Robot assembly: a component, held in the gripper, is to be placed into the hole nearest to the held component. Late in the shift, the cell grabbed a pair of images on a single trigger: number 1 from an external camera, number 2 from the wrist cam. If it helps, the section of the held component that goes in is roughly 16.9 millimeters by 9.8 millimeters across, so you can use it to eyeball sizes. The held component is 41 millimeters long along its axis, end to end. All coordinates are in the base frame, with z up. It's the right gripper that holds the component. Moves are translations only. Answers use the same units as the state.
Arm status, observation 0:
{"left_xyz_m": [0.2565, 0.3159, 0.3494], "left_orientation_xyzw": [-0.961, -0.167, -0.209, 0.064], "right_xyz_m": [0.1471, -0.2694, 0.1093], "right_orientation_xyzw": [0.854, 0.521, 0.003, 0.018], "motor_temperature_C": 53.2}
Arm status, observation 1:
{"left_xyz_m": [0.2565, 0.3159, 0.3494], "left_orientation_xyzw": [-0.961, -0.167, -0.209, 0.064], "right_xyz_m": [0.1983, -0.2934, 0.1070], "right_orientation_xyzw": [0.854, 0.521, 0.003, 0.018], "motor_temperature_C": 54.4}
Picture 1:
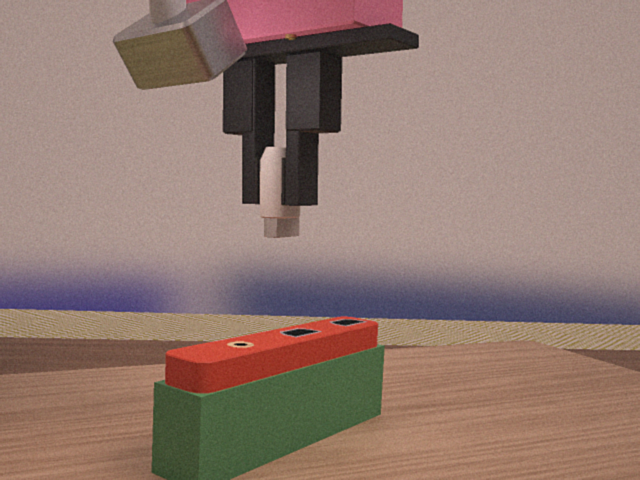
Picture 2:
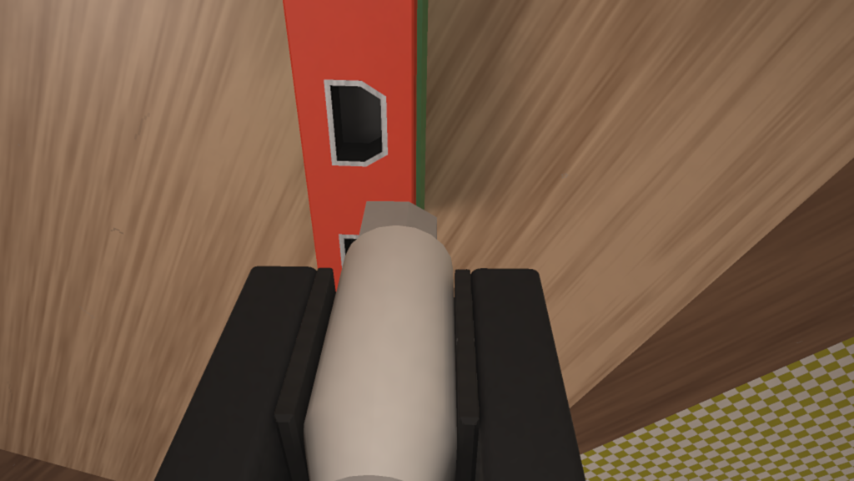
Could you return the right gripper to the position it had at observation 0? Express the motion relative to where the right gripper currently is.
[-0.0512, 0.0240, 0.0023]

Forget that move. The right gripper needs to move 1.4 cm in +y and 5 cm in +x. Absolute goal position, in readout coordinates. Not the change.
[0.2483, -0.2794, 0.1070]

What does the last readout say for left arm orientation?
[-0.961, -0.167, -0.209, 0.064]
